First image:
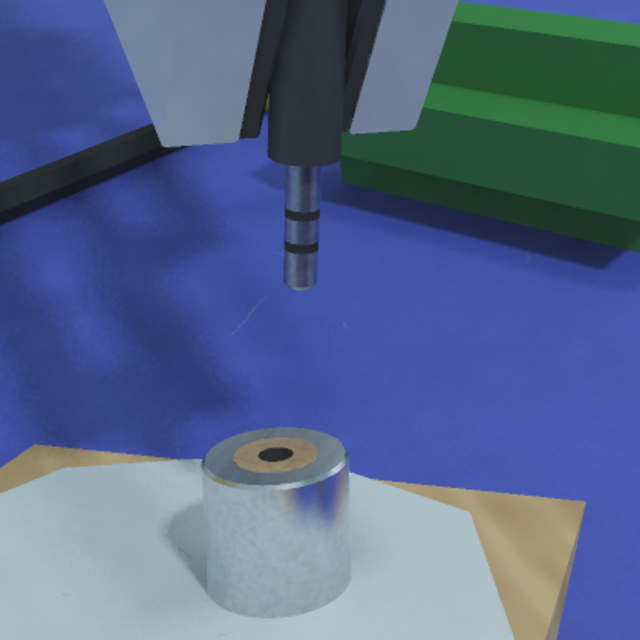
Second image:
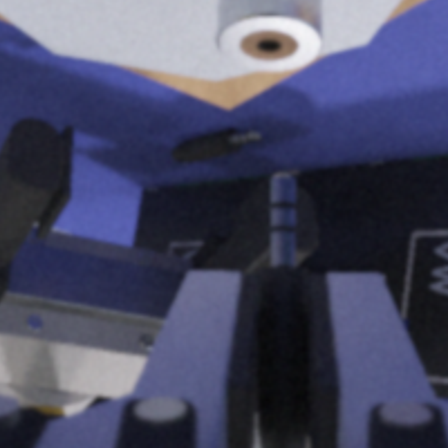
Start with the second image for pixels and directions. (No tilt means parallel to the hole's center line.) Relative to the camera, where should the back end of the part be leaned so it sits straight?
Toward the camera
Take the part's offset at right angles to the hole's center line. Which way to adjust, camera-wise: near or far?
Near.
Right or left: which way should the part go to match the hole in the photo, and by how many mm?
Left, 2.3 mm
